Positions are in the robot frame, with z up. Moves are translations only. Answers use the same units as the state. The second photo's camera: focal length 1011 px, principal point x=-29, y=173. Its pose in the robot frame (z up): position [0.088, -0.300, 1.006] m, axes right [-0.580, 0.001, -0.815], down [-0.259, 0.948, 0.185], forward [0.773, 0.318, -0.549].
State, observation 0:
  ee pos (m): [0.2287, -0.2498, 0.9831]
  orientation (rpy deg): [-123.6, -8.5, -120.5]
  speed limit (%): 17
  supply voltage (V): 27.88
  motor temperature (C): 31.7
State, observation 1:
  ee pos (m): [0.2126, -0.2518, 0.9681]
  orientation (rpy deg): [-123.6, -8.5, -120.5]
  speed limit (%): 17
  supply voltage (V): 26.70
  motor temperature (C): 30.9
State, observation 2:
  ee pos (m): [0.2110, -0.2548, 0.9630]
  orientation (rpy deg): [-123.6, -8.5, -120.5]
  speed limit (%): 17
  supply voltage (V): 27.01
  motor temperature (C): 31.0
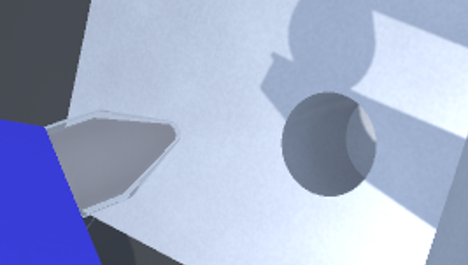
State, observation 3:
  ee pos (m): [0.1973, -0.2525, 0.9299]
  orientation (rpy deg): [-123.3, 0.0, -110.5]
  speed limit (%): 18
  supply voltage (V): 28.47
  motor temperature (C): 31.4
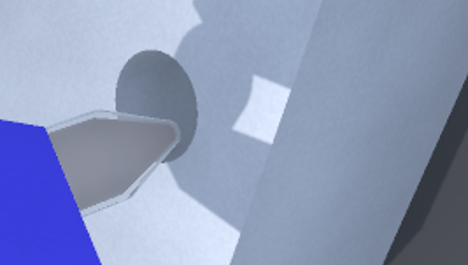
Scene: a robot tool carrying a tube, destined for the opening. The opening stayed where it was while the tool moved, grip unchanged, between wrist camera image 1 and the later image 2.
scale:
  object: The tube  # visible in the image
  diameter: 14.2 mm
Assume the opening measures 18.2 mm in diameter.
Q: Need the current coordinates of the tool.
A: [0.1973, -0.2525, 0.9299]

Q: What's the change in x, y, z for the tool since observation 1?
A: [-0.0153, -0.0007, -0.0382]

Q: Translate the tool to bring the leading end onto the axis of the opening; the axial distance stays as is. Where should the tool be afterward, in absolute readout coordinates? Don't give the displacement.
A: [0.2036, -0.2548, 0.9299]
